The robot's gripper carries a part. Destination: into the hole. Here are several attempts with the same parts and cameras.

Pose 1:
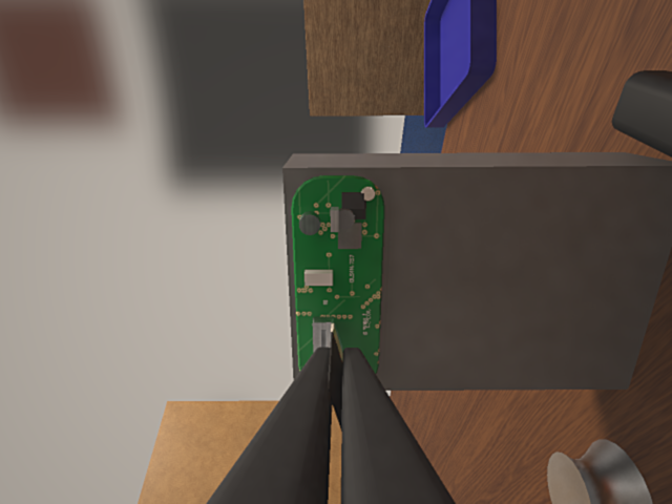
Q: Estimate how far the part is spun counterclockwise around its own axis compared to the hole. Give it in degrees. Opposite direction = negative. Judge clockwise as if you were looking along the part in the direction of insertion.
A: +15
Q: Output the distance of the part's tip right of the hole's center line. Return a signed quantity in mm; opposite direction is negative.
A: +6.2
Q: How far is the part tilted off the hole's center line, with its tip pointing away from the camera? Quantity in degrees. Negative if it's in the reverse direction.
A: +2
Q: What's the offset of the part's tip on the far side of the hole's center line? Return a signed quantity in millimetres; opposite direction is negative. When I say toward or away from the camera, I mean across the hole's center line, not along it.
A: -6.3

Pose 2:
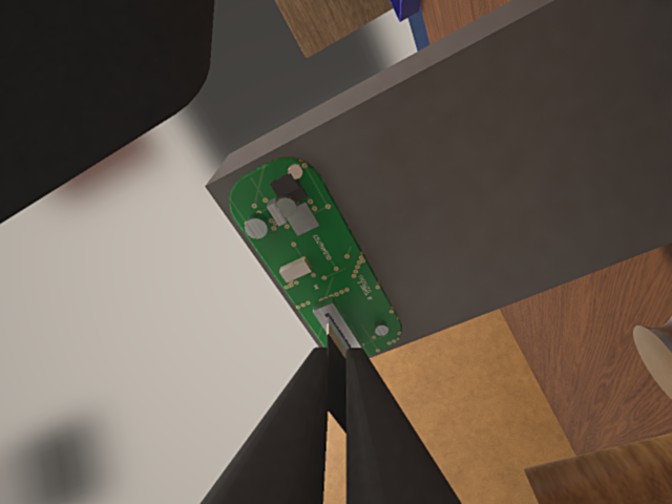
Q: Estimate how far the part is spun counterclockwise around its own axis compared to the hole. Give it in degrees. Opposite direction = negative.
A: 0
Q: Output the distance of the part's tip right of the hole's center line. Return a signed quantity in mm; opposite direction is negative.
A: +0.1
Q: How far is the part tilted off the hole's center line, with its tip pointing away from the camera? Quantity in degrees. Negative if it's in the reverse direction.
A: 0
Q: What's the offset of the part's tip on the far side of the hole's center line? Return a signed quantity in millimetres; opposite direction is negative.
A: +0.3

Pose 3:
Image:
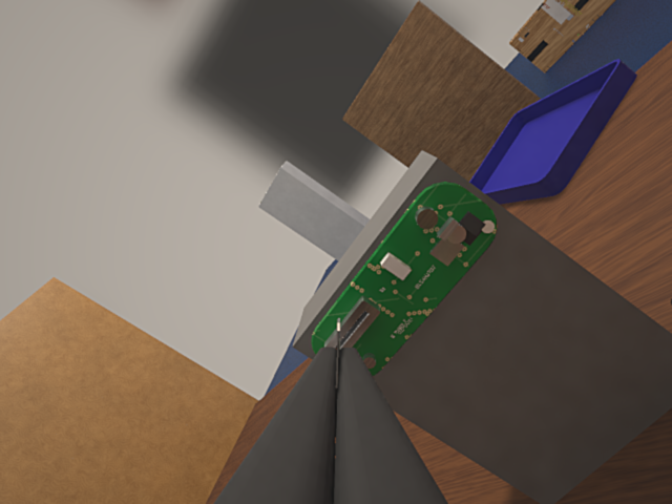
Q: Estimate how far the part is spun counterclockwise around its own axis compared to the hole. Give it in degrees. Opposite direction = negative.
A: +35
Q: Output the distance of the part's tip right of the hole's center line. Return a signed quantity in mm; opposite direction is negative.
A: -4.8
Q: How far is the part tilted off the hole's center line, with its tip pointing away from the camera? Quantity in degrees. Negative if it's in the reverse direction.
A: 0
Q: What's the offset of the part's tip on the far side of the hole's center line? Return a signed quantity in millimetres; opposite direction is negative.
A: +2.6

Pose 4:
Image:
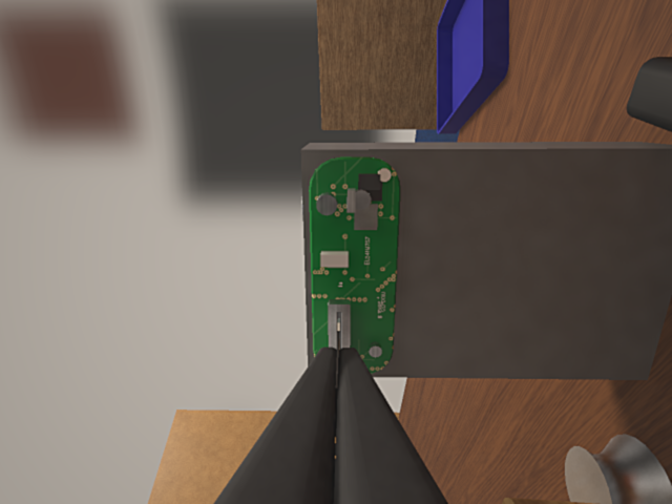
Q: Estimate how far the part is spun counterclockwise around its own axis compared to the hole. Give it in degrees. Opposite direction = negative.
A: 0
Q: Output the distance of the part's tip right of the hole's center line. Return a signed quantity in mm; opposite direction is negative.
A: 0.0
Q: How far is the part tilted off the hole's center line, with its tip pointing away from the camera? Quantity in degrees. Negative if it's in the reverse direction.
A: 0
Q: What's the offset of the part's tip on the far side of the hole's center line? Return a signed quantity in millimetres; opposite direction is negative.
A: 0.0

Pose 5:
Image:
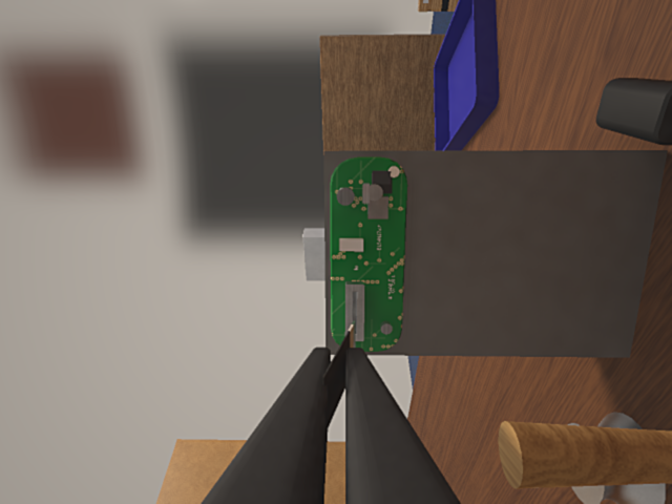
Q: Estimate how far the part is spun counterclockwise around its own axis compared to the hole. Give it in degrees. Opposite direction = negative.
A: 0
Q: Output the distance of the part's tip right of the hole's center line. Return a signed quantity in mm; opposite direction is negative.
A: -0.8
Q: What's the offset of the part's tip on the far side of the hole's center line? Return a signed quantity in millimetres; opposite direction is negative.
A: +1.7

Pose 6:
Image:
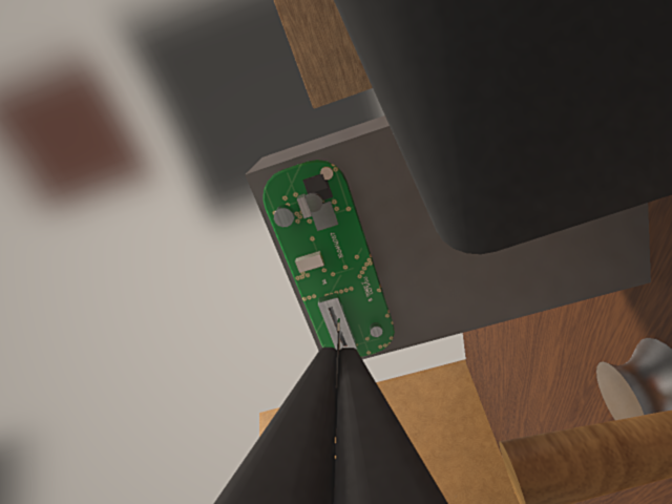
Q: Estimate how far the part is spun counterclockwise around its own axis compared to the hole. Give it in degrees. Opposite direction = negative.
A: -18
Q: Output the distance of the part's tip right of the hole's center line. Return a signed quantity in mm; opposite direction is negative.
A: +0.4
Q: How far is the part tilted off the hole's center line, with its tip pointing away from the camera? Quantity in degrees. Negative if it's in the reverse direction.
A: +4
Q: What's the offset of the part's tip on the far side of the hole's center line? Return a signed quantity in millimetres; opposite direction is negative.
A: -3.3

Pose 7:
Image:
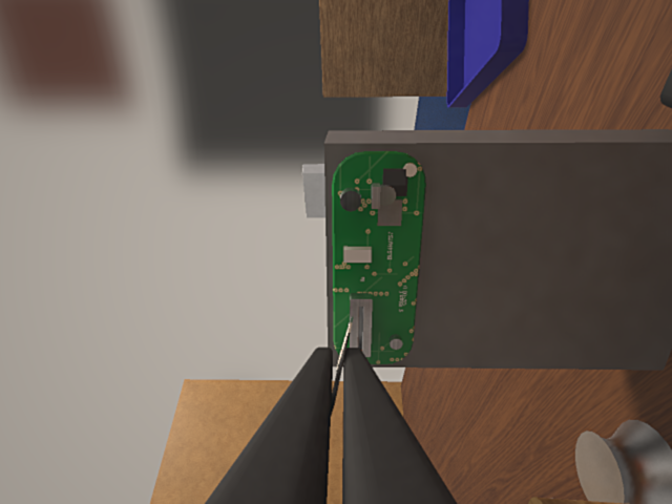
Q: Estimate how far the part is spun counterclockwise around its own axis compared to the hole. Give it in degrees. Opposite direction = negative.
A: -13
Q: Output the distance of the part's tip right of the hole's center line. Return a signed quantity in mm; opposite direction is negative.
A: -5.8
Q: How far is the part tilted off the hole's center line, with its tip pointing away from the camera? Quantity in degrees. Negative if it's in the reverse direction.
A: -4
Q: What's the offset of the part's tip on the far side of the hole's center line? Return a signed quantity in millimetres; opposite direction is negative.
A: -0.6

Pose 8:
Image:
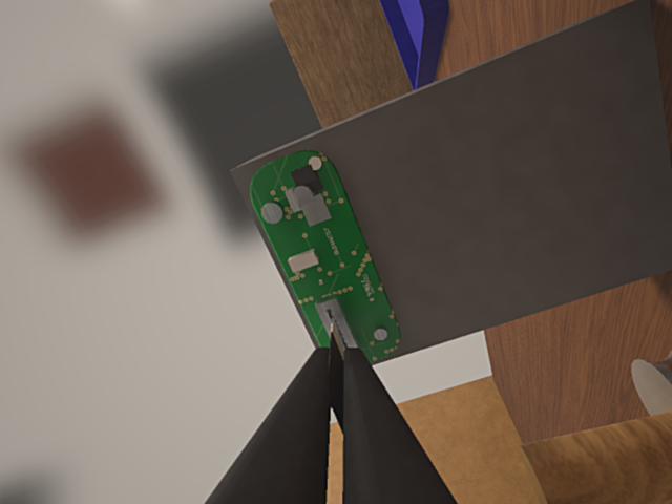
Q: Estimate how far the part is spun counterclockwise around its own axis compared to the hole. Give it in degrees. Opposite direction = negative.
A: -3
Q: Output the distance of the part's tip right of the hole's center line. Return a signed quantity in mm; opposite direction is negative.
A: +1.0
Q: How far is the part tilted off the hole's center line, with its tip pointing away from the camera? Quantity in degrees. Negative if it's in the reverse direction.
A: -1
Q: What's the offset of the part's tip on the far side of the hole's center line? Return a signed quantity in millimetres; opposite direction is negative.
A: +2.3
